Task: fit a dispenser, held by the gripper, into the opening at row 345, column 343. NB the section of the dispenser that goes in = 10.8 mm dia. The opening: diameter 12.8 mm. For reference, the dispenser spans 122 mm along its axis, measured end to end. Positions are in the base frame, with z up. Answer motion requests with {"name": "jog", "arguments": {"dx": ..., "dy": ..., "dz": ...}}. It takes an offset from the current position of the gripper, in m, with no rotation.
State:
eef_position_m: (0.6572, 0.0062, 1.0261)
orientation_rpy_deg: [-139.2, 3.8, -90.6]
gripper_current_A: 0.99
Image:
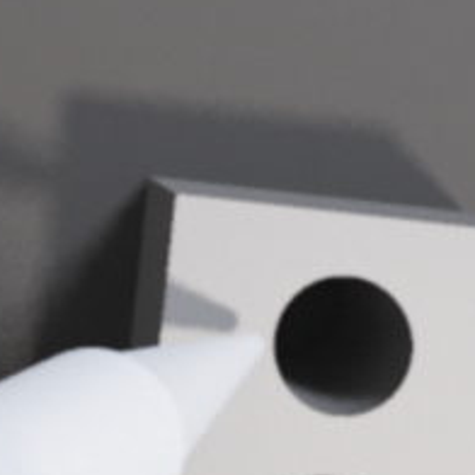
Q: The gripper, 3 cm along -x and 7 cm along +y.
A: {"name": "jog", "arguments": {"dx": -0.0300, "dy": 0.0700, "dz": 0.0000}}
